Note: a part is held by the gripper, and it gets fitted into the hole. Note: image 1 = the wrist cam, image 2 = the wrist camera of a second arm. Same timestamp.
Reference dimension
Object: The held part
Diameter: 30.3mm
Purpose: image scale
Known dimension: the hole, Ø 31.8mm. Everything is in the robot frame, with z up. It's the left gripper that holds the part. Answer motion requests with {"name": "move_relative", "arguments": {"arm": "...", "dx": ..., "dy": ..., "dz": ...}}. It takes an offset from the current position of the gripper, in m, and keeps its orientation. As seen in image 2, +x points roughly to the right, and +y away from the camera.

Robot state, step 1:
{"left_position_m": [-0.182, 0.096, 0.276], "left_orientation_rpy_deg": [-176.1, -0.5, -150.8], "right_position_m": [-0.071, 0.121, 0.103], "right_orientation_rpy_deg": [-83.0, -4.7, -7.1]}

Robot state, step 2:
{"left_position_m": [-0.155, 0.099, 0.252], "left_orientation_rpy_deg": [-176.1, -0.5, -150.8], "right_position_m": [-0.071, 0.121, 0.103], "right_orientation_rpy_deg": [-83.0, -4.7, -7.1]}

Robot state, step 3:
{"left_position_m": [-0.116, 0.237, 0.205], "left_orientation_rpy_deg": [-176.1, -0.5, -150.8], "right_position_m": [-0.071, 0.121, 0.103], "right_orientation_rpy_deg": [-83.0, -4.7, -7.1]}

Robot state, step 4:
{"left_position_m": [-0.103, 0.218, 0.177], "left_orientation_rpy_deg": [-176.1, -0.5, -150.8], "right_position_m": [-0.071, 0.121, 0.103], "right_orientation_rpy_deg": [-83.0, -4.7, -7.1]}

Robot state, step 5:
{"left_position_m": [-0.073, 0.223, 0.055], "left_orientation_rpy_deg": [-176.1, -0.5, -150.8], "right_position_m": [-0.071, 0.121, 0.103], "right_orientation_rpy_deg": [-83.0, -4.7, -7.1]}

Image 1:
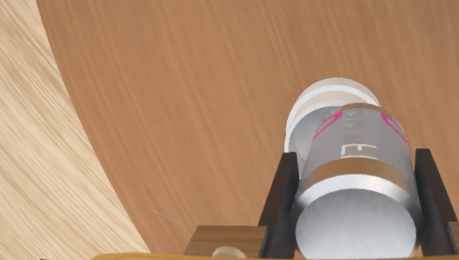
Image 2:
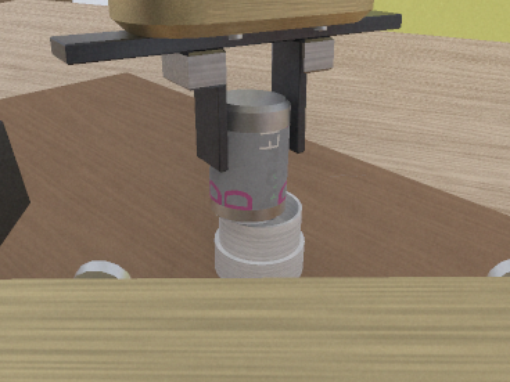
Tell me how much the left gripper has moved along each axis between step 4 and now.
[0.030, 0.005, -0.122]
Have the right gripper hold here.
{"name": "move_relative", "arguments": {"arm": "right", "dx": 0.000, "dy": 0.000, "dz": 0.000}}
